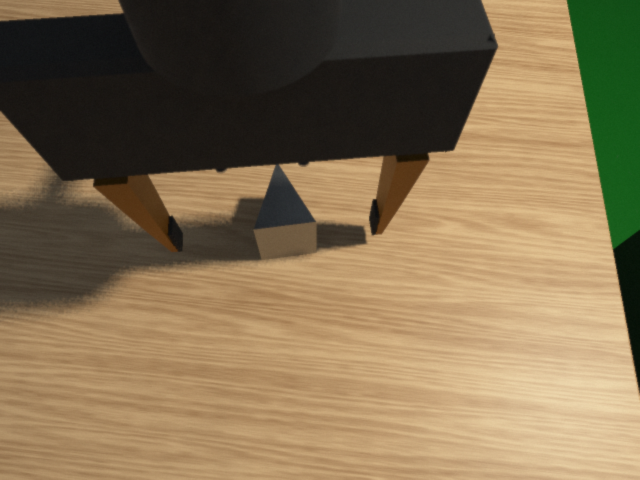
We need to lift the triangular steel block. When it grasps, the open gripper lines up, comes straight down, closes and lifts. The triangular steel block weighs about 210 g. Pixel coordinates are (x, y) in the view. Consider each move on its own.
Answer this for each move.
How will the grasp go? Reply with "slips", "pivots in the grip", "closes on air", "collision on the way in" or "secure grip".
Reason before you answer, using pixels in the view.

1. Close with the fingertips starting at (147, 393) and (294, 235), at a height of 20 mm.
Way in: a finger hits the triangular steel block at (303, 223).
Answer: collision on the way in

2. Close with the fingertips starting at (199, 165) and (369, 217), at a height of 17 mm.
Way in: clear.
The fingers overlap it by 22 mm from their tips.
Width at the pads: 11 mm
Once gripped, the pads press on it about 20° from head-on.
Weight: about 210 g
Center of mass: (284, 220), 21 mm horizontally from the middle of where it's gripped
The pads can hold that.
Answer: secure grip

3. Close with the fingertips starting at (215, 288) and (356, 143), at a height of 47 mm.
Way in: clear.
Between the pads: nothing. They close 8 mm short of it.
Answer: closes on air
